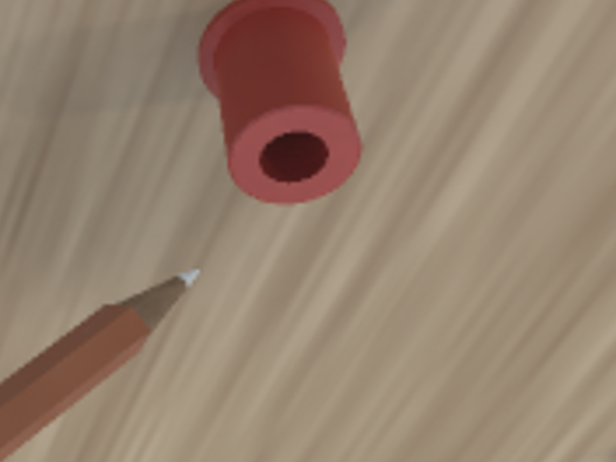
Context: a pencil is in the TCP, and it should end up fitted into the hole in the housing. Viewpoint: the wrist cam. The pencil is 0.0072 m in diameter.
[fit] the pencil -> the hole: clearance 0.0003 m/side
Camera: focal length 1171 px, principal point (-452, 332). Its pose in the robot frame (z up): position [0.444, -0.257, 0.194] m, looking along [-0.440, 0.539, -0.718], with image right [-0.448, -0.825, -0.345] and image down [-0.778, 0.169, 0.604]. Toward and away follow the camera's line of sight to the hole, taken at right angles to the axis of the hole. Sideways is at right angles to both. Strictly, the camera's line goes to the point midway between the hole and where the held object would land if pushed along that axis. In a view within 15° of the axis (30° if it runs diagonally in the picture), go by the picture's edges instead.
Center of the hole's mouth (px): (293, 157)
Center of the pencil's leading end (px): (196, 270)
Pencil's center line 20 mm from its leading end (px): (108, 338)
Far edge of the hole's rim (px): (296, 182)
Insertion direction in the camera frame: [0.35, -0.60, 0.72]
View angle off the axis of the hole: 30.6°
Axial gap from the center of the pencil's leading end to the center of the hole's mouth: 14.0 mm
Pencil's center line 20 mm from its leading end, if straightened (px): (205, 365)
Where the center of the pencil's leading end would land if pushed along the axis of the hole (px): (191, 213)
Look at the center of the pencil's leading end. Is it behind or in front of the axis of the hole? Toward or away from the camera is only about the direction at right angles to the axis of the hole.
Behind
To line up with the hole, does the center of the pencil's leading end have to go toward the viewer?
Yes
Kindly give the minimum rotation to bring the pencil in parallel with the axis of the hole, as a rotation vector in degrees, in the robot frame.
[30, -12, 0]
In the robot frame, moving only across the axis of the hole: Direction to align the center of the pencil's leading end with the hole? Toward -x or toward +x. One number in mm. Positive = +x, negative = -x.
5.5
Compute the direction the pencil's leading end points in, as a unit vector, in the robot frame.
[-0.19, -0.49, -0.85]
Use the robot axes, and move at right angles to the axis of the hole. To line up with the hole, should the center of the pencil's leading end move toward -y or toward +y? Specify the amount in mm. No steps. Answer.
13.0 mm -y
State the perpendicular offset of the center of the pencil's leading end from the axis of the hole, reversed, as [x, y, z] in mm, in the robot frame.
[5.5, -13.0, 0.0]
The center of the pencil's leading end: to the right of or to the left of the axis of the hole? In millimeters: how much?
12.7 mm left
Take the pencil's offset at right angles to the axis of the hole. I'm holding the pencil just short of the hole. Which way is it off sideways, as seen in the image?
Left.
